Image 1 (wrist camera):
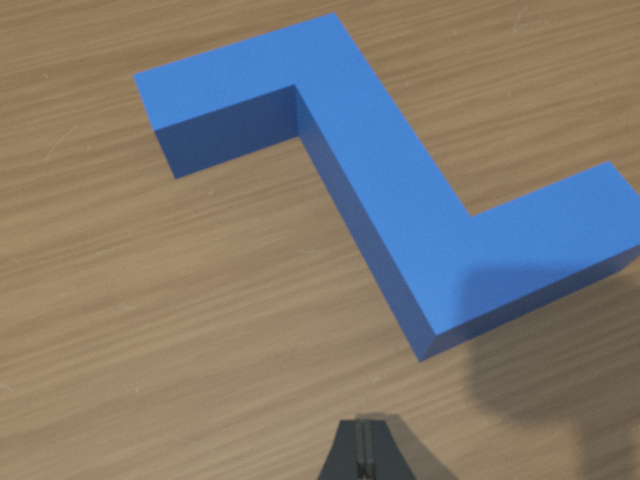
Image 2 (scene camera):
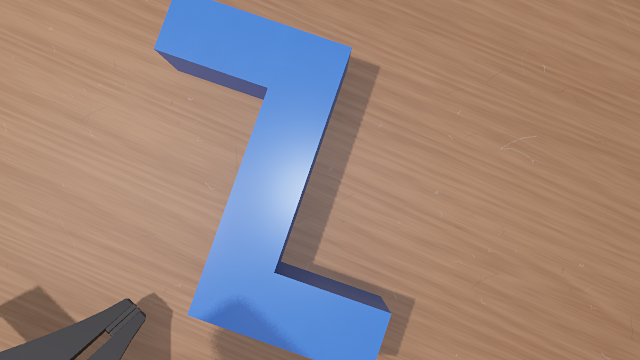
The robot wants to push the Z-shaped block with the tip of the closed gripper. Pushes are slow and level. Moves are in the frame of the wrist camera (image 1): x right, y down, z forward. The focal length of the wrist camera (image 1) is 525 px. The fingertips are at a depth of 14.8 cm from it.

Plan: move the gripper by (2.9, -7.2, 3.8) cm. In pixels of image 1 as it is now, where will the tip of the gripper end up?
(434, 184)

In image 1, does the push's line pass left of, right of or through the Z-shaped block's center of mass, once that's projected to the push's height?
Right of it

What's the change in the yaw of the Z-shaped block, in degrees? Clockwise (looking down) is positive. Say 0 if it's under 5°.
-27
